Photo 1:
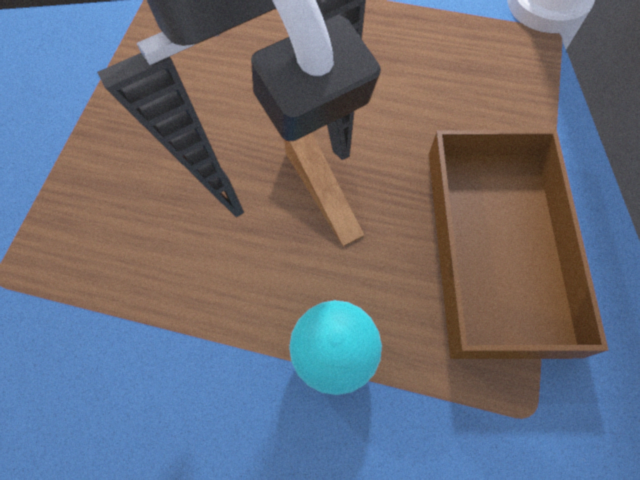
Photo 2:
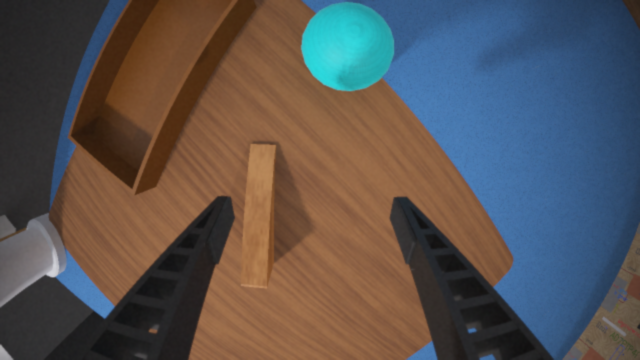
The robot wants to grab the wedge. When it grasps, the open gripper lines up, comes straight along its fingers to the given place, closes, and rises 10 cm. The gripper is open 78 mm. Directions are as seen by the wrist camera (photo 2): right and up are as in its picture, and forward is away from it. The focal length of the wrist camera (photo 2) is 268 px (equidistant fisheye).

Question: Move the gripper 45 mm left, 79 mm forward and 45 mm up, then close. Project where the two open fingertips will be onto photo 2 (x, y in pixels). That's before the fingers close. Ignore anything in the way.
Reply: (213, 141) and (308, 140)

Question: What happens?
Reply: The fingers miss it, and close on air.

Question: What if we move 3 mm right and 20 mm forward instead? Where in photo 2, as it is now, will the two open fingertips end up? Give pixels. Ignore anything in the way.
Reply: (249, 203) and (386, 203)

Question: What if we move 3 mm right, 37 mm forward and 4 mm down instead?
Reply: (256, 207) and (380, 208)

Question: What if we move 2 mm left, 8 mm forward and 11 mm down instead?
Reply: (234, 226) and (382, 226)

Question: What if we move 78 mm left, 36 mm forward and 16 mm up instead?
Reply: (148, 176) and (251, 176)

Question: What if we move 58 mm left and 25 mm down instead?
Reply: (144, 247) and (275, 257)

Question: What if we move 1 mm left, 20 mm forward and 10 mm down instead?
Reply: (243, 220) and (380, 221)

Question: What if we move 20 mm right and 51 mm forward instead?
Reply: (285, 199) and (399, 199)

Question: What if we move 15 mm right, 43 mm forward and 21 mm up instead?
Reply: (276, 167) and (396, 168)
